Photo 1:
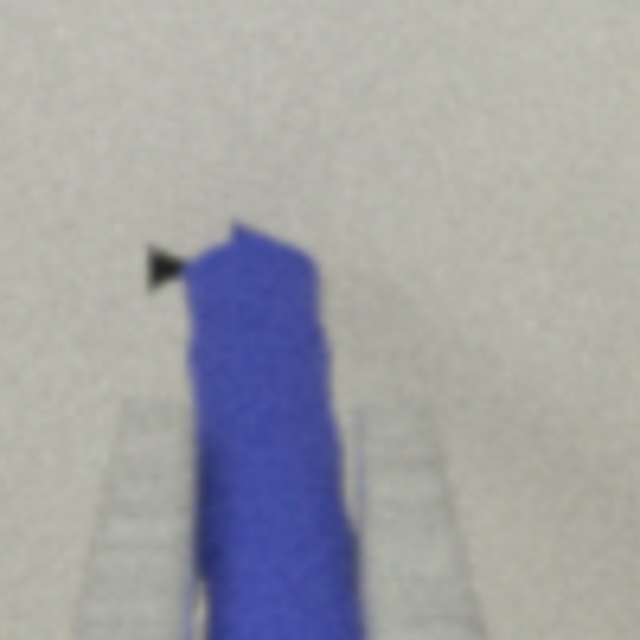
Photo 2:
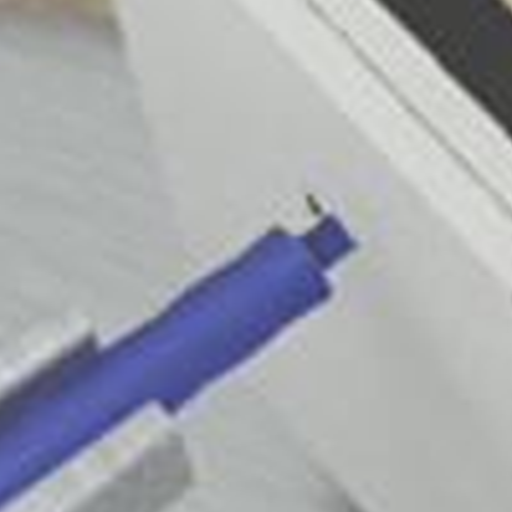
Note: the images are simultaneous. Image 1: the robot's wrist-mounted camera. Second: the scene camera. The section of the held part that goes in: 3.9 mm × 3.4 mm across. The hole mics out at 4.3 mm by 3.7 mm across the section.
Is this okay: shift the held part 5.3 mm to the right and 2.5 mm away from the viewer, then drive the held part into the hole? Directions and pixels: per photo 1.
No. That move goes the wrong way. Tilt the held part's back end 3 degrees to the left, pivoting on its tip. Move the held part 5.3 mm to the left and 2.5 mm away from the viewer. Then guide it straight in.
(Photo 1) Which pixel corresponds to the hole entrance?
(165, 267)
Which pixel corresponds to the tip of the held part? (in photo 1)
(248, 241)
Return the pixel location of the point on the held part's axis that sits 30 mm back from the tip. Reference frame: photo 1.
(274, 532)
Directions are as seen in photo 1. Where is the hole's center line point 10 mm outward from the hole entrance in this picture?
(160, 360)
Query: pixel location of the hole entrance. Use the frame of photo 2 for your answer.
(315, 206)
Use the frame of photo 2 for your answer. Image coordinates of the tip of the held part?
(343, 231)
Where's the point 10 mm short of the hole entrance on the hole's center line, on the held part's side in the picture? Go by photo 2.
(223, 269)
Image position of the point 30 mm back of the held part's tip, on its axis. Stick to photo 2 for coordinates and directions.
(68, 434)
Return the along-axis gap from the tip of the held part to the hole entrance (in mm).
0.3 mm
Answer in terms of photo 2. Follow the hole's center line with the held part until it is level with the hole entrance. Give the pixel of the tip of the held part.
(345, 229)
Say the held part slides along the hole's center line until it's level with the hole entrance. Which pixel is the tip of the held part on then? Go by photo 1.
(248, 239)
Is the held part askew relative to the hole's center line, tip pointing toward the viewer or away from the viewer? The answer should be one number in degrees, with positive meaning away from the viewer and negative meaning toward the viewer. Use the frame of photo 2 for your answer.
3
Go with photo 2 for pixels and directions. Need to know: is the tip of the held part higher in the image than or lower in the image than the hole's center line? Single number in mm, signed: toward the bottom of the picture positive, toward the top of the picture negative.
3.3
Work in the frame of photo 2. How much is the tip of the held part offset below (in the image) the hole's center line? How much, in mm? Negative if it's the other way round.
3.3
